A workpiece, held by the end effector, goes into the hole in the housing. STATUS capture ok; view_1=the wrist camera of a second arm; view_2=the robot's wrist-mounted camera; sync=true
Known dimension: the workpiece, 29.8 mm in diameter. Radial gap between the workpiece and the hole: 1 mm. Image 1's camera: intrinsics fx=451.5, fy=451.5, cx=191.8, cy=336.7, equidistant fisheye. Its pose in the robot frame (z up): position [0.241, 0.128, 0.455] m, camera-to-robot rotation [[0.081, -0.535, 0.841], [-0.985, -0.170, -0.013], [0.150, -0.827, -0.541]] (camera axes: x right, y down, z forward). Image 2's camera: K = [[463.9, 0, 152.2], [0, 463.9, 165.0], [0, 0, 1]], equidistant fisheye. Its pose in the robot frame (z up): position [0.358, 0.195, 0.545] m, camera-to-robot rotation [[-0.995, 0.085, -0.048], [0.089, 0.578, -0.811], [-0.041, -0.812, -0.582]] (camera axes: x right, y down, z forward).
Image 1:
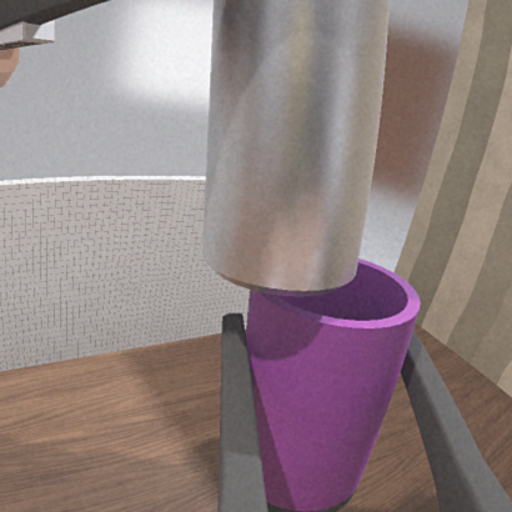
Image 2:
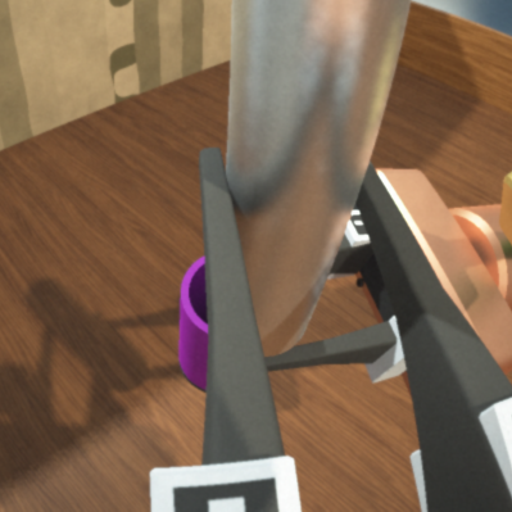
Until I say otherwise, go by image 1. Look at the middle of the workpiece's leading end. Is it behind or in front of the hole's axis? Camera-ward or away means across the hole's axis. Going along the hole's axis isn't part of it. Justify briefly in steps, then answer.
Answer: Image 1: tip at [278, 267], hole at [336, 283]
Image 2: tip at [261, 317], hole at [234, 292]
Let g be the gap along the axis, d the offset away from image 1's camera, and s the offset to the right in image 1
s ≈ -12.2 mm
In image 1 it looks 0.9 mm out along the axis: 0.92 g + 0.4 d + 0.03 s = 0.9
In image 2 it looks 10.2 mm across the axis (right is positive): -0.99 d - 0.16 s = 10.2
Solving: g = 5.0 mm, d = -8.3 mm
=> in front

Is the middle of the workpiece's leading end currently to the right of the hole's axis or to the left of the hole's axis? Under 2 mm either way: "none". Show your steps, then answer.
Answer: Tip at [278, 267], hole at [336, 283]
Gap along the axis ≈ 4.9 mm
Pushed straight in, it lands at [275, 290]
Its miss has a component of 59.0 px to the left
Scale that way ≈ 4.83 px/mm
Offset = 59.0 / 4.83 = 12.2 mm
=> left
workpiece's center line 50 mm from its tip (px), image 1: [301, 3]
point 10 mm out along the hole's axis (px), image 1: [343, 239]
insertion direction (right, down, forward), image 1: [-0.02, 0.85, 0.53]
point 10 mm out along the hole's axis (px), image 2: [237, 276]
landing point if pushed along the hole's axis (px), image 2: [258, 324]
